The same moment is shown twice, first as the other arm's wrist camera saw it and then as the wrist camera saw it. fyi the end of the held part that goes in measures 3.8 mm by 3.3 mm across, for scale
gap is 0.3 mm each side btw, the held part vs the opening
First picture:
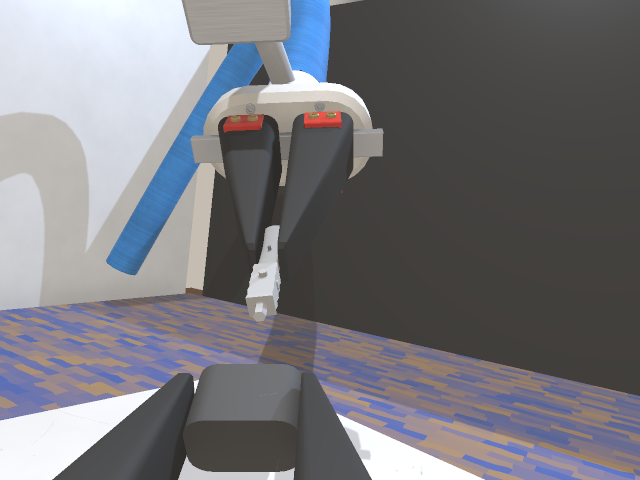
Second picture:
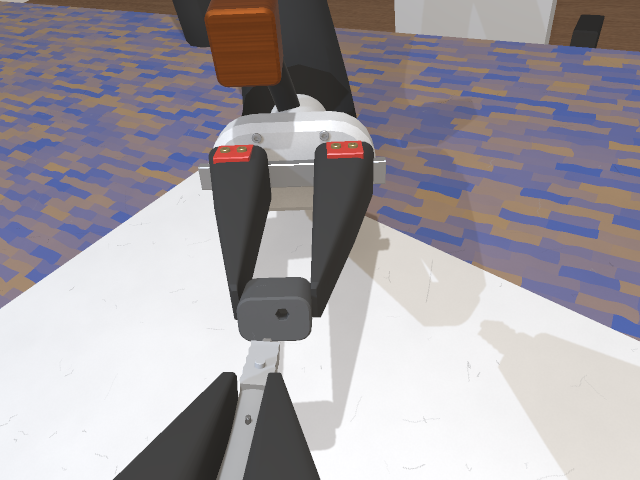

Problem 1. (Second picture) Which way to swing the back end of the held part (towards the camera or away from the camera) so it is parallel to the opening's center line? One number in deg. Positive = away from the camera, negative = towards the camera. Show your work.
If it were straight, the held part would be seen about 32° from end-on
It's seen about 32° from end-on
Its back end leans 32 - 32 = 0°
Answer: 0
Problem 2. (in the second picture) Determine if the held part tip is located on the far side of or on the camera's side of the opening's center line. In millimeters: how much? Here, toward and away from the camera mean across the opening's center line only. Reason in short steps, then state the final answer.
The second picture: tip at (267, 343), opening at (282, 314)
The first picture: tip at (259, 316), opening at (240, 380)
Let g be the gap along the axis, d the offset away from the second picture's camera, and s the offset to the right in the second picture
s ≈ -2.6 mm
In the second picture it looks 8.3 mm out along the axis: 0.47 g + 0.88 d + 0.02 s = 8.3
In the first picture it looks 17.0 mm out along the axis: 0.72 g - 0.62 d - 0.32 s = 17.0
Solving: g = 21.0 mm, d = -1.7 mm
Answer: camera's side, 1.7 mm
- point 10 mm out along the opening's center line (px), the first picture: (246, 351)
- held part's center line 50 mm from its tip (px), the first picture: (274, 230)
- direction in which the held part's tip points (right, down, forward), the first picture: [0.00, 0.48, -0.88]
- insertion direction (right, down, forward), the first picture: [0.00, 0.48, -0.88]
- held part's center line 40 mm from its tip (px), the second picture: (242, 453)
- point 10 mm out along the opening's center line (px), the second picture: (279, 330)
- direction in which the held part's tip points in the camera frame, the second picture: [0.01, -0.32, 0.95]
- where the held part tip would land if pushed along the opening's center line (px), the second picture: (275, 308)
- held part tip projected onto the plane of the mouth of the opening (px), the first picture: (248, 373)
